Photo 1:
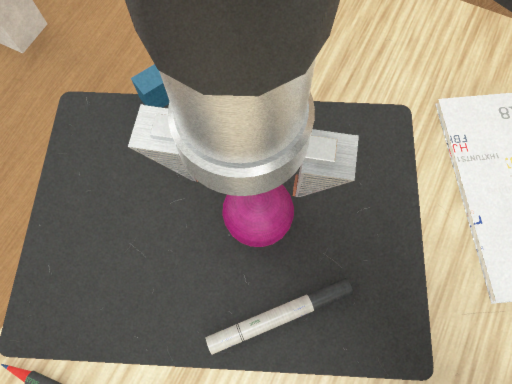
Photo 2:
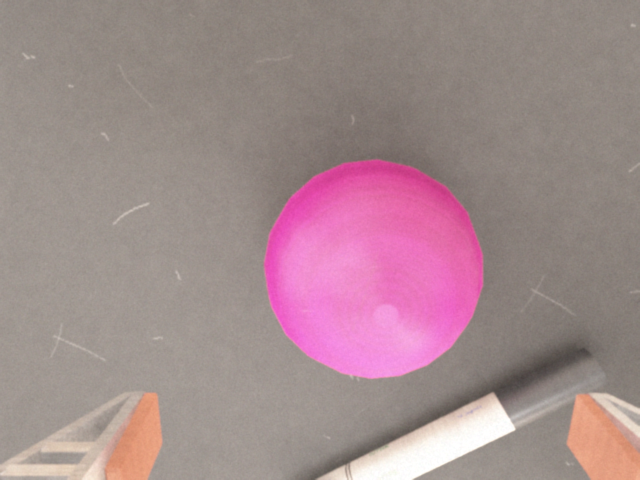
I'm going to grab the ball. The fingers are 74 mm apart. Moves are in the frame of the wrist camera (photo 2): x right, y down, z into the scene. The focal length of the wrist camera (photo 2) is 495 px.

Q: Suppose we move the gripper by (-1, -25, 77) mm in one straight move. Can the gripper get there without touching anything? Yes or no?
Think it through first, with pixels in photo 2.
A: Path of the gripper's tip: (366, 418) to (342, 261)
Height above the table: 104 mm to 23 mm
After 55 mm, a finger hits the ball at (477, 293).
Answer: No

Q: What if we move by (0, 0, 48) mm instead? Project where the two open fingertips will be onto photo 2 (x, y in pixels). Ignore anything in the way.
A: (216, 355) and (483, 356)

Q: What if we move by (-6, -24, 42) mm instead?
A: (187, 270) and (466, 272)

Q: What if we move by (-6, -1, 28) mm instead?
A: (174, 372) and (487, 373)

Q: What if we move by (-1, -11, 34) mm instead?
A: (200, 324) and (497, 326)

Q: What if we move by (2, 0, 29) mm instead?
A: (206, 374) and (516, 375)
